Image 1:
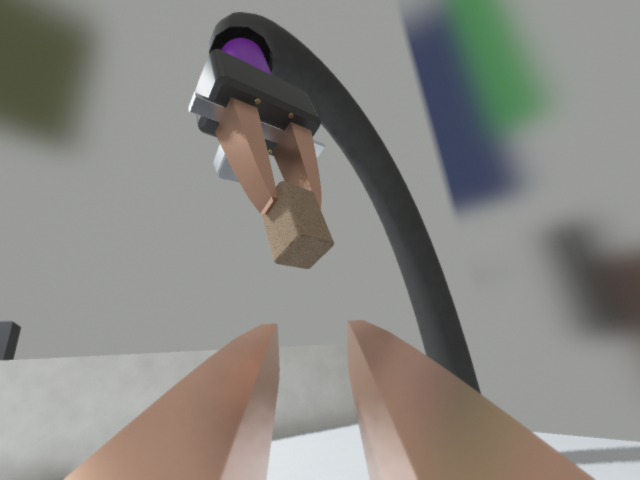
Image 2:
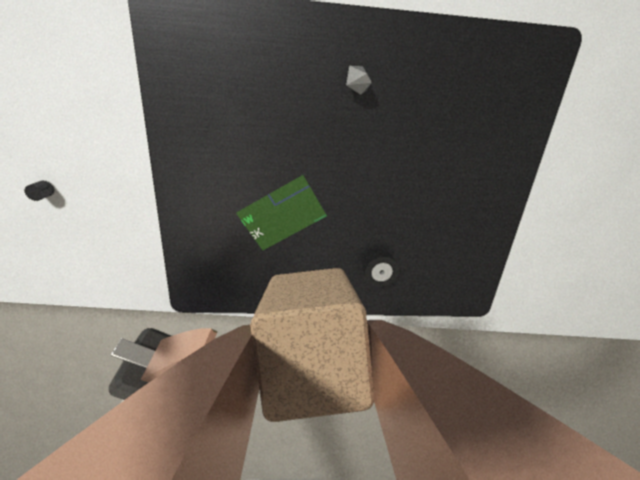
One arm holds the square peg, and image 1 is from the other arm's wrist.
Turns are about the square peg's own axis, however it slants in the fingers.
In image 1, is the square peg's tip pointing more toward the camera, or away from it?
Toward
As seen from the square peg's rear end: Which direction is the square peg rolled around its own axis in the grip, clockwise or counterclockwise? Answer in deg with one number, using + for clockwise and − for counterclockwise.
-4
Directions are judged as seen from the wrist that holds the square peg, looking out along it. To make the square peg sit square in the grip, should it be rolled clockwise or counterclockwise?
Clockwise
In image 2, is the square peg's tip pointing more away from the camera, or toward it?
Away
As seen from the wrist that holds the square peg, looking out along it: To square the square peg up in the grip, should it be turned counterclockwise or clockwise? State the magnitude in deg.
Clockwise, 4°
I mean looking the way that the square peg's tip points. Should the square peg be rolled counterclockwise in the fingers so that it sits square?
No
